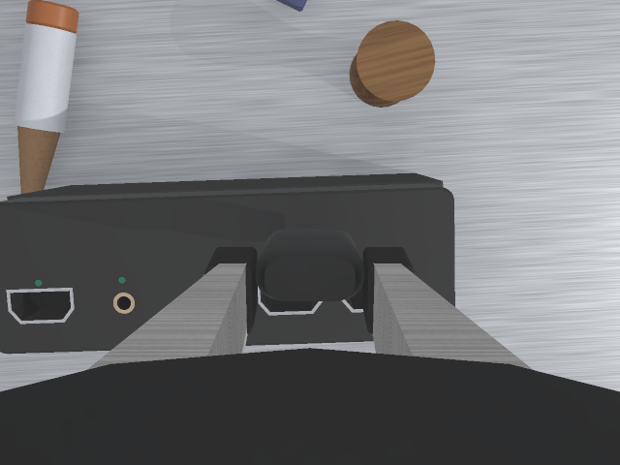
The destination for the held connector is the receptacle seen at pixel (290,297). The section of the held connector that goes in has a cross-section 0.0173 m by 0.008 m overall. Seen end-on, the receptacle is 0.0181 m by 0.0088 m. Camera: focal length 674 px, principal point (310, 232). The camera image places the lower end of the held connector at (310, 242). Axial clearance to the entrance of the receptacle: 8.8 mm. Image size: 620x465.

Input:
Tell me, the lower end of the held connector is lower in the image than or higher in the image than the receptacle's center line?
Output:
higher
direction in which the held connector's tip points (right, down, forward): [0.00, -0.13, 0.99]
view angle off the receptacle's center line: 13 degrees
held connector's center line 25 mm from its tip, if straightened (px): (310, 257)
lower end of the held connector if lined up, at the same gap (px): (289, 304)
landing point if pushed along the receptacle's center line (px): (310, 238)
